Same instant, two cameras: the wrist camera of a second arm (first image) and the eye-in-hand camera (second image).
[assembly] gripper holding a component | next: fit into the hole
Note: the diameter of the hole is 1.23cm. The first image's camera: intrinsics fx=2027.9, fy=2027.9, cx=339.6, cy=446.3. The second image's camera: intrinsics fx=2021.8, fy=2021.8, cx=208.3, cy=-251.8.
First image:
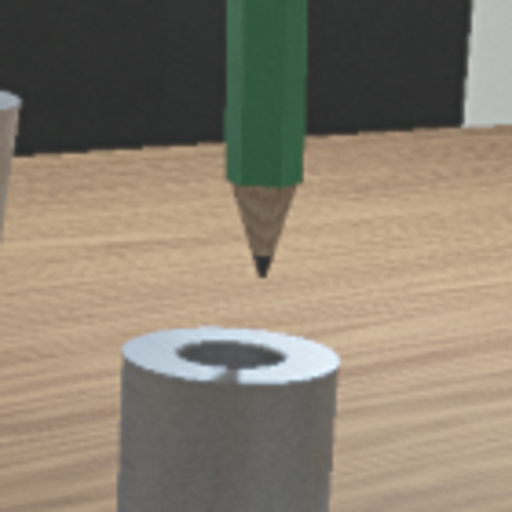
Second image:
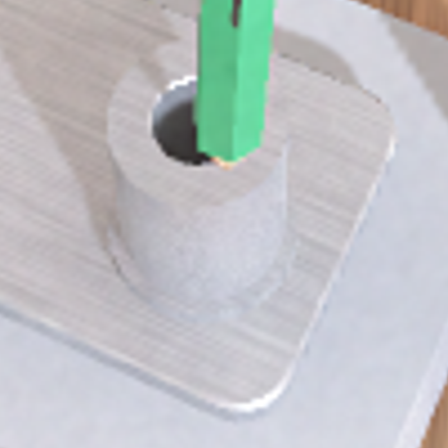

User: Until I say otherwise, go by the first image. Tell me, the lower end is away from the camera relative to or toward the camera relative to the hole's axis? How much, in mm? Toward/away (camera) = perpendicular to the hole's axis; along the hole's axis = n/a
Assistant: Away, 10 mm

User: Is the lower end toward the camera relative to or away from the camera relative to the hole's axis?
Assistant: Away

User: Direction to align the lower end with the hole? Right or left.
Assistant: Left

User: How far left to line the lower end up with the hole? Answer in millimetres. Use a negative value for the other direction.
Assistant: 3
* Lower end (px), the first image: (262, 277)
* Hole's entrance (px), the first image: (231, 354)
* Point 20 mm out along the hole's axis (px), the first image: (240, 178)
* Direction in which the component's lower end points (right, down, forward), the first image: [-0.03, 0.96, 0.28]
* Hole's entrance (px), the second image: (197, 121)
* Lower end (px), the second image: (226, 167)
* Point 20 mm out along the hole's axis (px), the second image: (194, 54)
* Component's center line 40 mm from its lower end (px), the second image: (234, 21)
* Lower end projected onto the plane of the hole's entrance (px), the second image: (226, 188)
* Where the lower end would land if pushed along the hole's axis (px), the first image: (259, 334)
